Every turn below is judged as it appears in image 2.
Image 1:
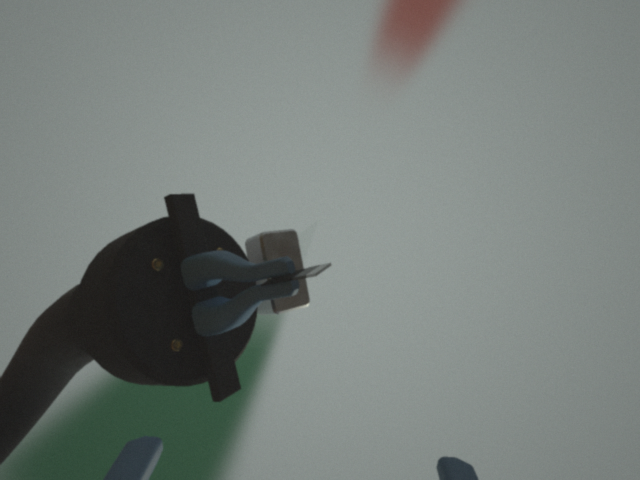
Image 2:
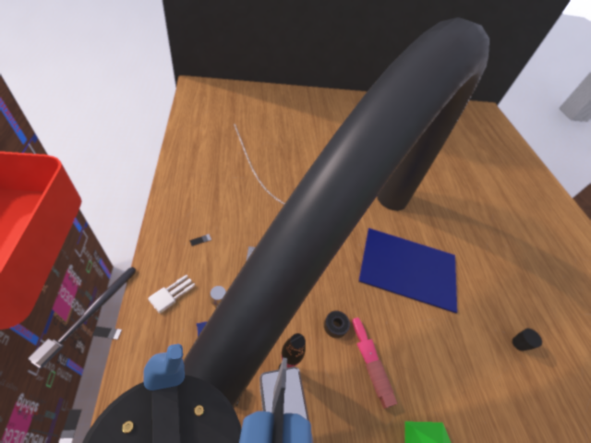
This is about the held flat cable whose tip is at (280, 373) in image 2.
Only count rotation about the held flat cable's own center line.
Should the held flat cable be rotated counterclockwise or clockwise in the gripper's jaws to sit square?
Counterclockwise
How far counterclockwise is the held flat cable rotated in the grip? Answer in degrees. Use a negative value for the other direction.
-10.6
